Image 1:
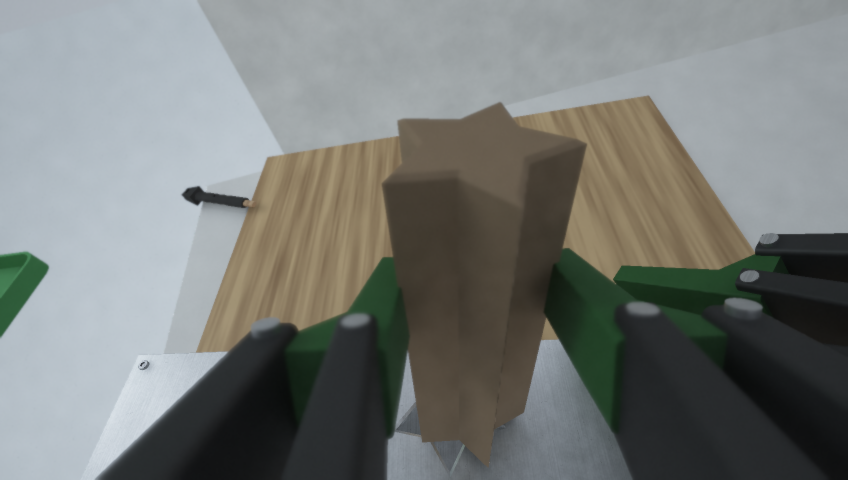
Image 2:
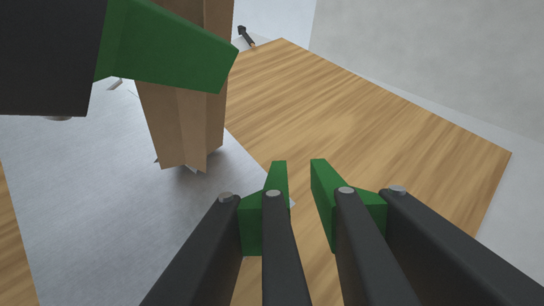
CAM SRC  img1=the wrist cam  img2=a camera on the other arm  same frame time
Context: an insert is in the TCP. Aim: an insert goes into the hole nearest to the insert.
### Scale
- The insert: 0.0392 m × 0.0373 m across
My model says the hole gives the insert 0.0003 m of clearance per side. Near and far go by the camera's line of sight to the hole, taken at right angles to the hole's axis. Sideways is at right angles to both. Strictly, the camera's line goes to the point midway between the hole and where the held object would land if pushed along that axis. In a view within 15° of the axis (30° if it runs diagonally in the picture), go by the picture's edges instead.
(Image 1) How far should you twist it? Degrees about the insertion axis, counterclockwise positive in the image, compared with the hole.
-15
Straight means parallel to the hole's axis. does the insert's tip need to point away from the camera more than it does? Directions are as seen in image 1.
yes
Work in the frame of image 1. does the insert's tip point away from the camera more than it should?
no
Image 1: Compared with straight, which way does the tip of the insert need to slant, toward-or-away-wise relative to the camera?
Away from the camera
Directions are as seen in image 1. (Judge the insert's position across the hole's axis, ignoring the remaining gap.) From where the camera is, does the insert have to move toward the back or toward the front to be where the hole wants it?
back
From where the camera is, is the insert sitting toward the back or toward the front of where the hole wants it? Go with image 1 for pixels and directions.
front
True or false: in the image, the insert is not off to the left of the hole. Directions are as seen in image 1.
True
